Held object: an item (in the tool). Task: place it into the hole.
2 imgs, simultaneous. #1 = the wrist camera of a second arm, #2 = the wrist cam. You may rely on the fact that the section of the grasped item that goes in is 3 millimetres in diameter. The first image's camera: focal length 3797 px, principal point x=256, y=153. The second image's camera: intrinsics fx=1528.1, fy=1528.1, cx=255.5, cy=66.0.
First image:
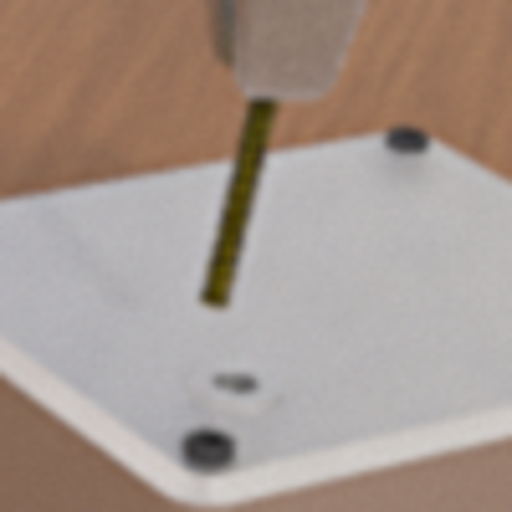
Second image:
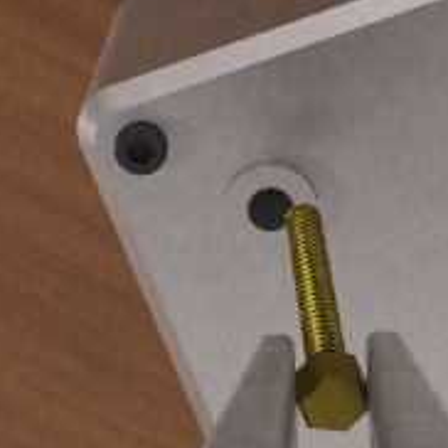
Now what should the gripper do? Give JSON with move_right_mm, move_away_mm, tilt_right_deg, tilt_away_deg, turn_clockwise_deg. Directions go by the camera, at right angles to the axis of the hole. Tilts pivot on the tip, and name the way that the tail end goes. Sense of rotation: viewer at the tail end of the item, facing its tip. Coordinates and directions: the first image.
{"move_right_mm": 2.7, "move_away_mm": -1.9, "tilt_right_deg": -8, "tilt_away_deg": -7, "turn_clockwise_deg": 0}
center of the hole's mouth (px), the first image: x=236, y=382
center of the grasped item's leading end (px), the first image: x=213, y=304
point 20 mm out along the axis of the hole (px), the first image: x=259, y=172
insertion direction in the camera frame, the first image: [-0.10, 0.92, 0.37]
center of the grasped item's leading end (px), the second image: x=303, y=217
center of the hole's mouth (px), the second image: x=270, y=209
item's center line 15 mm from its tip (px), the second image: x=321, y=327
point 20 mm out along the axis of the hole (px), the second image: x=270, y=314
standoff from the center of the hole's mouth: 6.4 mm
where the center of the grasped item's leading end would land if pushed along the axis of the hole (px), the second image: x=301, y=188
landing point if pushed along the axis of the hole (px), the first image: x=206, y=370
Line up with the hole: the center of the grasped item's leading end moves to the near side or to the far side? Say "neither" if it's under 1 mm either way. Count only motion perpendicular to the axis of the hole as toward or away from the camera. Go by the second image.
far side
